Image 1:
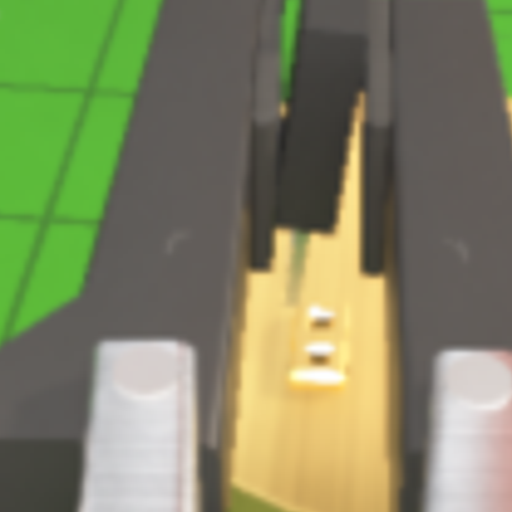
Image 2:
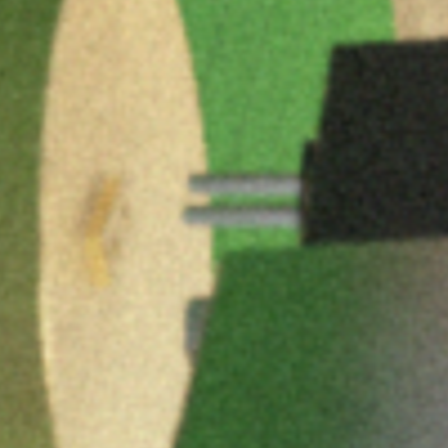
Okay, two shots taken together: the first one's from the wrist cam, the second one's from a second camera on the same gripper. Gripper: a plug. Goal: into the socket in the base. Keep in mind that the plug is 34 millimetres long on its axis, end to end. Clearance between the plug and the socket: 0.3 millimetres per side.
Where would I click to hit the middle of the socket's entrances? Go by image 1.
[319, 337]

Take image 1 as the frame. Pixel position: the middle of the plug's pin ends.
[292, 286]

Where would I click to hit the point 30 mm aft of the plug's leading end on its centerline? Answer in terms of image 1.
[331, 36]

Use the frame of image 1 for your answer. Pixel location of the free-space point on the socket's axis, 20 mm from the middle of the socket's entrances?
[324, 186]

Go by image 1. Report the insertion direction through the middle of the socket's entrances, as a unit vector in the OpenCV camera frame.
[-0.03, 0.87, 0.49]

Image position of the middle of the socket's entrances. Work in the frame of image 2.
[121, 230]

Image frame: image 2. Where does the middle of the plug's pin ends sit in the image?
[185, 199]

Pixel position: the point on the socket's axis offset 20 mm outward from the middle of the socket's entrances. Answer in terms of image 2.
[328, 219]

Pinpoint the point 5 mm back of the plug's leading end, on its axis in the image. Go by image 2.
[238, 199]

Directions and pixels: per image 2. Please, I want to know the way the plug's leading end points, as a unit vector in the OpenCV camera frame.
[-1.00, 0.00, -0.05]

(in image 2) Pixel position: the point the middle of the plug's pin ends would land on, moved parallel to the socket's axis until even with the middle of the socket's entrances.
[116, 203]

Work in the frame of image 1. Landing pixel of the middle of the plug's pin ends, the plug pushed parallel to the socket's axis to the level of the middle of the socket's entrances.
[291, 333]

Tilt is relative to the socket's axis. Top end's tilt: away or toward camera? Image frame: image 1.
away

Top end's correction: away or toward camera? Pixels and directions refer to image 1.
toward

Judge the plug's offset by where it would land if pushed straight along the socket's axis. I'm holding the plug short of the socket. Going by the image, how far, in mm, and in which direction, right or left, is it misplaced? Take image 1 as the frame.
3 mm, left

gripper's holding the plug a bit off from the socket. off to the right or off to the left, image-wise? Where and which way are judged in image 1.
to the left

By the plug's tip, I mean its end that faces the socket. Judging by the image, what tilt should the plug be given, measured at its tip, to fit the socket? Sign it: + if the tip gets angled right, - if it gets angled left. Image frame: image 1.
6°

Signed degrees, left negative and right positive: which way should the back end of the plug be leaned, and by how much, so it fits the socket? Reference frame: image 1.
-6°
